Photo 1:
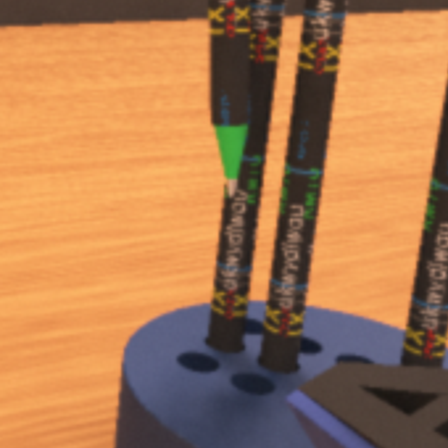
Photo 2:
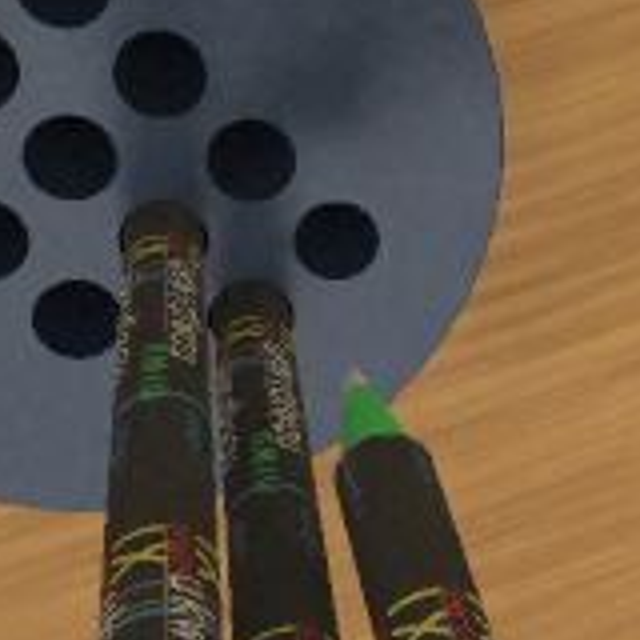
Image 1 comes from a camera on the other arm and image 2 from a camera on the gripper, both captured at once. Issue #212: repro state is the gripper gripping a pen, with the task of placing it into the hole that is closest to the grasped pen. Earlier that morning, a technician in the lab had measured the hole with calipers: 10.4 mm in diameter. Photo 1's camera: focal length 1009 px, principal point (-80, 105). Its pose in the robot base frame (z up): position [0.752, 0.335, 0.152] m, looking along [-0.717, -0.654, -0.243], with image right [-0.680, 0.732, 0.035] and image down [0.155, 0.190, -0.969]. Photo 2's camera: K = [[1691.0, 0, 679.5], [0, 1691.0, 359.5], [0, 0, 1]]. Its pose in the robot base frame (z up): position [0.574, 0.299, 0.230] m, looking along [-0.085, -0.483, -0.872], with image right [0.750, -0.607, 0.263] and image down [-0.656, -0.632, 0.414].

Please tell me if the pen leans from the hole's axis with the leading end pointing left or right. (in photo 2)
Left
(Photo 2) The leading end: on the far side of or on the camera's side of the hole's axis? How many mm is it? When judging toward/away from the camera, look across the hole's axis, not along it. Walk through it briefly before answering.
Photo 2: leading end at (352, 370), hole at (336, 241)
Photo 1: leading end at (231, 196), hole at (198, 362)
Let g be the gap along the axis, d the offset away from photo 2's camera, and s the offset to the right in photo 2
s ≈ -1.5 mm
In photo 2 it looks 12.7 mm out along the axis: 0.36 g + 0.93 d + 0.01 s = 12.7
In photo 1 it looks 39.0 mm out along the axis: 0.89 g + 0.38 d - 0.25 s = 39.0
Solving: g = 45.0 mm, d = -3.7 mm
=> Camera's side, 3.7 mm
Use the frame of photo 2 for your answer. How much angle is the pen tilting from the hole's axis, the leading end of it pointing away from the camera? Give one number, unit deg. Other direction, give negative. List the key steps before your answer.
Leading end at (352, 370)
30 mm back along its center line: (410, 562)
If it were straight, that would be at (386, 522)
The difference has a component of 47.6 px away from the camera
At about 10.2 px/mm, that's 47.6 / 10.2 = 4.7 mm
Its rear end leans asin(4.7 / 30) = 9° that way, so its leading end points towards the camera
=> -9
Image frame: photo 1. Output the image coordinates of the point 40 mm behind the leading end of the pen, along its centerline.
(229, 26)
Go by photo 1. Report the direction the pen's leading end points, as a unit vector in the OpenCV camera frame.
[0.04, 0.99, 0.11]
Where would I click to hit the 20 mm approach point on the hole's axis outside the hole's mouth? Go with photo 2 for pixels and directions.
(351, 304)
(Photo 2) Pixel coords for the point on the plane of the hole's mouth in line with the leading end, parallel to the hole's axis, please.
(317, 216)
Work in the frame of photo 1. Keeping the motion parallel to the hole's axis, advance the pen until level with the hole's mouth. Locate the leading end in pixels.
(211, 368)
